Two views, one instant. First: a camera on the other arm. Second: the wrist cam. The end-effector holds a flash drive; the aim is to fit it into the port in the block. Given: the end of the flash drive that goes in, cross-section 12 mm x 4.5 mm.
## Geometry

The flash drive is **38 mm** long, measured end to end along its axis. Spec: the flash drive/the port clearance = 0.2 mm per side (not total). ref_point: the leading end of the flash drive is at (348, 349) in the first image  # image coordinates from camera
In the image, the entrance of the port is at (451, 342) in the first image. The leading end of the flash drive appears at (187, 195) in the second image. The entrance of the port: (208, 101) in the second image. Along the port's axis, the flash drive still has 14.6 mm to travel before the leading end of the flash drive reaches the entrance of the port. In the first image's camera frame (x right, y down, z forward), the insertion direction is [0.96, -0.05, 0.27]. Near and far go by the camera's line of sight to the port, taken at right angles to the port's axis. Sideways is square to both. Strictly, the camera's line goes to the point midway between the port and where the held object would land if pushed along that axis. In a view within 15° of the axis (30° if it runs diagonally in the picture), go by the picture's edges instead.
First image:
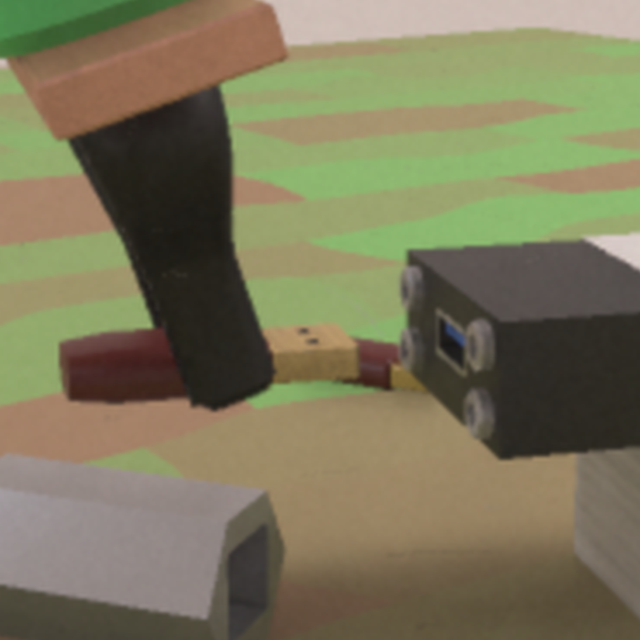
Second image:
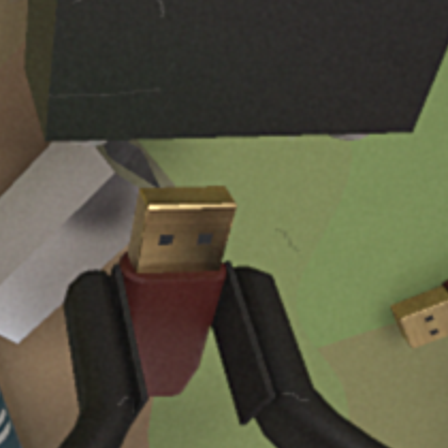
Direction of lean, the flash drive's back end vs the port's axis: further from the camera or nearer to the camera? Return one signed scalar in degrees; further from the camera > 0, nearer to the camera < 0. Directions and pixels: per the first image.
0
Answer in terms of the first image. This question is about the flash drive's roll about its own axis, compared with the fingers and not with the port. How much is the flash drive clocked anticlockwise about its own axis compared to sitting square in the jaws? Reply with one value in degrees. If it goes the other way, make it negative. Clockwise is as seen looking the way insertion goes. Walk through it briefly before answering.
Across its tip, its midline runs from (348, 365) to (348, 333)
Square in the fingers, that would run from (348, 365) to (348, 333)
So it's rolled about 0°
Answer: 0
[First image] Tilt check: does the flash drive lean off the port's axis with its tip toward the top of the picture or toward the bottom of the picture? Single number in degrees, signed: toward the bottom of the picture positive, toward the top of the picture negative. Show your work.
Tip at (348, 349)
30 mm back along its center line: (126, 366)
If it were straight, that would be at (126, 366)
The difference has a component of 0.0 px toward the bottom of the picture
At about 7.67 px/mm, that's 0.0 / 7.67 = 0.0 mm
Its back end leans asin(0.0 / 30) = 0° that way
Answer: 0
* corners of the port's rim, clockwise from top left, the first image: (437, 313), (465, 336), (465, 371), (437, 347)
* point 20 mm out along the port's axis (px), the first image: (309, 352)
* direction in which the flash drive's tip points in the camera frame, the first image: [0.96, -0.05, 0.27]
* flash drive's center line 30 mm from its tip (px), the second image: (153, 347)
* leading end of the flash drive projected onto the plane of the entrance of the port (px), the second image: (208, 101)
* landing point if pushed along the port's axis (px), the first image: (451, 342)
